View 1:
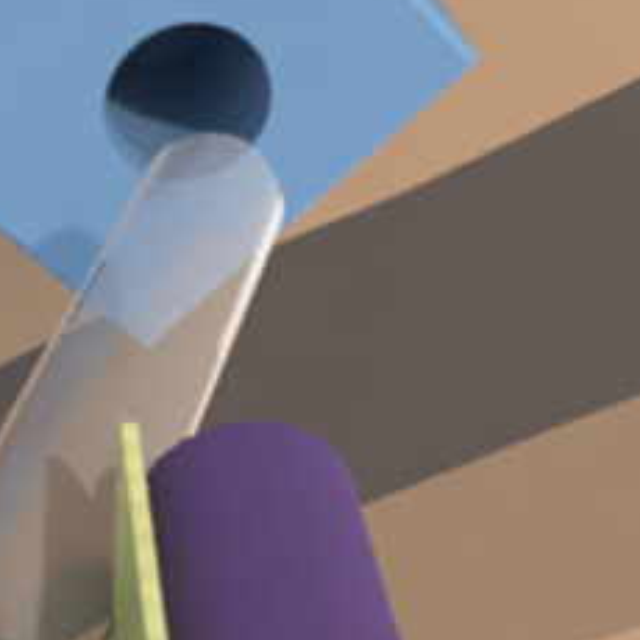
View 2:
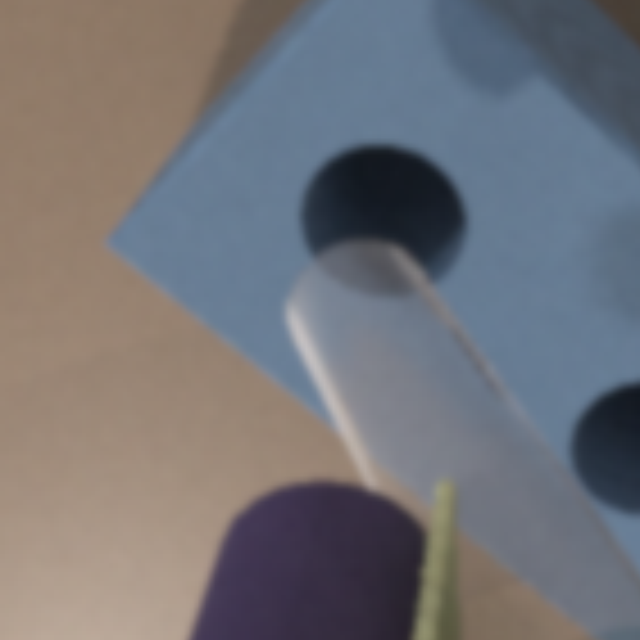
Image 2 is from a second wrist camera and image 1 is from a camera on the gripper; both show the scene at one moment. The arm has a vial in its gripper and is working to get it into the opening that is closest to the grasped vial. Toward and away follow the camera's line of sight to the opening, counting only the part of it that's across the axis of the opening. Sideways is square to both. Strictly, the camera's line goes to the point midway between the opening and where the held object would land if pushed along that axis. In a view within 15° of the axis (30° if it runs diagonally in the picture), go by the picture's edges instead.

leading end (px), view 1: (214, 193)
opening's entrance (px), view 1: (187, 104)
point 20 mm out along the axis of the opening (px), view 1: (232, 250)
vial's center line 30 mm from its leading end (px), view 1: (76, 480)
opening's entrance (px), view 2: (383, 222)
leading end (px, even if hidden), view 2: (356, 301)
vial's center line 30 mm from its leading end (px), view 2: (496, 531)
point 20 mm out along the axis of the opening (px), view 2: (338, 346)
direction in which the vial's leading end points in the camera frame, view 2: [-0.34, -0.39, 0.85]
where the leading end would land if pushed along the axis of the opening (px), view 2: (384, 224)
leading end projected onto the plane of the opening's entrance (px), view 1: (186, 102)
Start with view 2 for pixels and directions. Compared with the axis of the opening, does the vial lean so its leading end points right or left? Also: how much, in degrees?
left, 20°
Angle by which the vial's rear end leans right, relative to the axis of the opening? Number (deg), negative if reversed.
20
